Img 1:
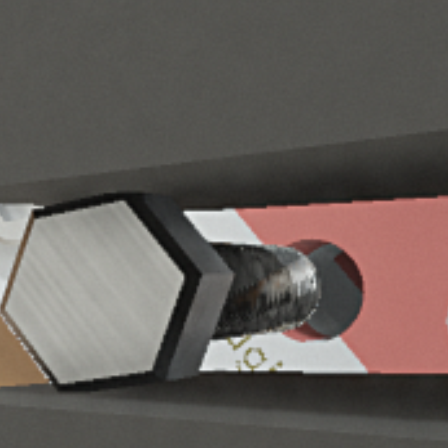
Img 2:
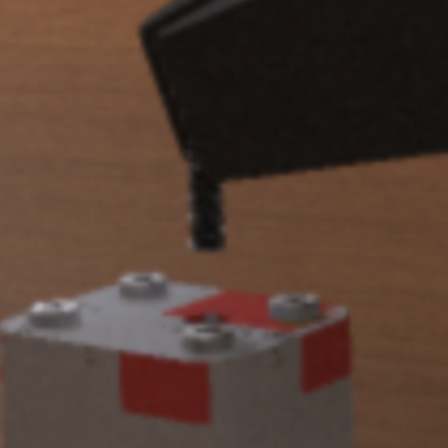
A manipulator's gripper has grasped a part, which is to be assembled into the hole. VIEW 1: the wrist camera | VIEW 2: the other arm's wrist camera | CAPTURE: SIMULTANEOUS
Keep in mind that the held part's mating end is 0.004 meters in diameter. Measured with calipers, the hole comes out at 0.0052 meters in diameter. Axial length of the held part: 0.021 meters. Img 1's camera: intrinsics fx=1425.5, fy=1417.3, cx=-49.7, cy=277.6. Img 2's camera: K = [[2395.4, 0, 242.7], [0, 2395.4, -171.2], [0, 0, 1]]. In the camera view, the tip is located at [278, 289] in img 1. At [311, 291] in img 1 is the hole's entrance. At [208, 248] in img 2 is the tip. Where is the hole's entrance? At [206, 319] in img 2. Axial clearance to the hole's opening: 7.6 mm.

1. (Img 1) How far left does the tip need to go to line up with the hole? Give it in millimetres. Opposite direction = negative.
0.5
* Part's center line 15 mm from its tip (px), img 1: [161, 291]
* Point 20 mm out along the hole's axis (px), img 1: [172, 295]
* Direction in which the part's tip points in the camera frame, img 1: [0.48, 0.00, 0.88]
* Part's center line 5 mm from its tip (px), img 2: [206, 202]
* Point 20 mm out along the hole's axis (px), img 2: [199, 134]
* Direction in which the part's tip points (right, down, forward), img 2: [0.04, 1.00, 0.04]
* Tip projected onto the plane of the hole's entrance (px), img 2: [210, 319]
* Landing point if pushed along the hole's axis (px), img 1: [321, 288]
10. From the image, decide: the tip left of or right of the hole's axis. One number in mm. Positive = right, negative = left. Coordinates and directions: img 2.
0.5
